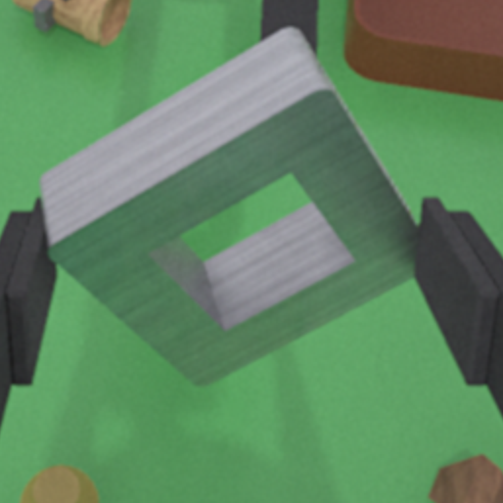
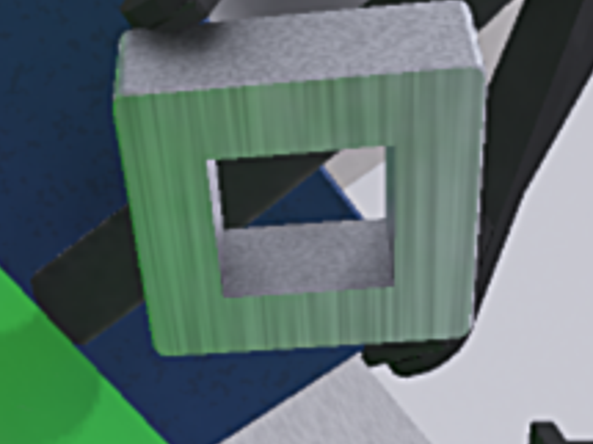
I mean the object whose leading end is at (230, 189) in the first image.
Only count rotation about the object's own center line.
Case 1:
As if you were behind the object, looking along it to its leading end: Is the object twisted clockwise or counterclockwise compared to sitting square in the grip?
Counterclockwise

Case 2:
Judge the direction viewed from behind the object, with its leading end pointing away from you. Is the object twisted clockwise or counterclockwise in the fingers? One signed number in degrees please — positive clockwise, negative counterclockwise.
-31
